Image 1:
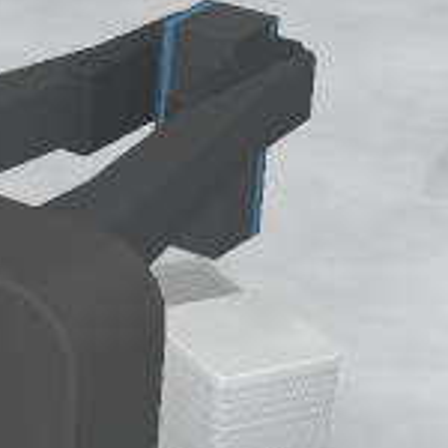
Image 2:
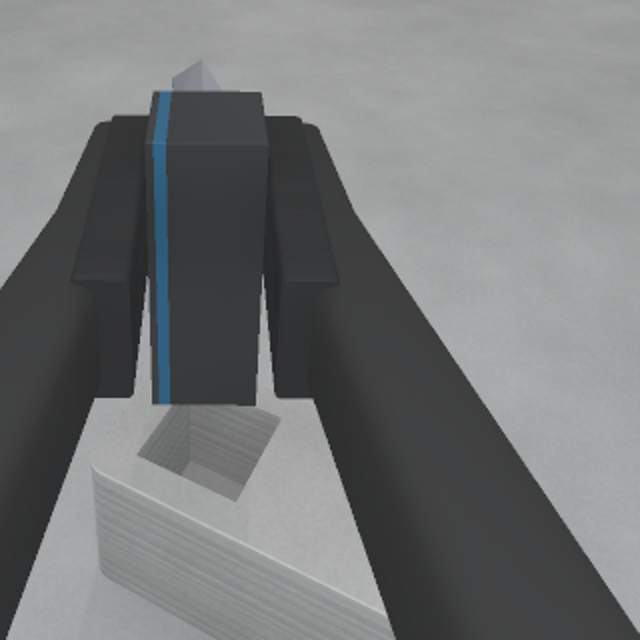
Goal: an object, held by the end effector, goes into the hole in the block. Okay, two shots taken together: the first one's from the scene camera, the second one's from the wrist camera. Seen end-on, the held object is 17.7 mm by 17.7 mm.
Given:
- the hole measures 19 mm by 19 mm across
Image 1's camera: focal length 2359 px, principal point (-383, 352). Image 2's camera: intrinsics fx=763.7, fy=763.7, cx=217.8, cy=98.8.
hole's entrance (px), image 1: (184, 281)
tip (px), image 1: (202, 236)
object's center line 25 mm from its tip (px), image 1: (211, 133)
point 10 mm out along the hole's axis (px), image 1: (187, 240)
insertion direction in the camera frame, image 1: [0.05, 0.88, 0.48]
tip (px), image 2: (204, 367)
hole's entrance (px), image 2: (211, 436)
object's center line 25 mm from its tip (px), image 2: (205, 256)
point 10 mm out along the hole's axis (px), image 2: (211, 394)
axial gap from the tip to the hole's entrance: 7.5 mm
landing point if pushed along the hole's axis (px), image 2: (204, 397)
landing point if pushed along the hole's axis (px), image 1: (200, 266)
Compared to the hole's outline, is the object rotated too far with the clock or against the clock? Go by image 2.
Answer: against
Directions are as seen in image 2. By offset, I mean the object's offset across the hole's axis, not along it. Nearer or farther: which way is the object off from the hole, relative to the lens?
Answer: Farther
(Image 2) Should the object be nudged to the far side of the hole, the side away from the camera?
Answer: No
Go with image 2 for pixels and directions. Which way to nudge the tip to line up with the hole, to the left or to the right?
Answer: right
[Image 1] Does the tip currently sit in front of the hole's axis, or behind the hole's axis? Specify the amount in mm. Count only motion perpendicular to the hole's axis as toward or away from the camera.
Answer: behind, 8.0 mm
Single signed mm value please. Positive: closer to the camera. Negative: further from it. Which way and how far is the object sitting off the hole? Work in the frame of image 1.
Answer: -8.0
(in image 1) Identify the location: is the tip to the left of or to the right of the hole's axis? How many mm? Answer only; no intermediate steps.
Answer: right, 3.3 mm
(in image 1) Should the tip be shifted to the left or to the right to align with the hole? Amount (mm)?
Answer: left, 3.3 mm
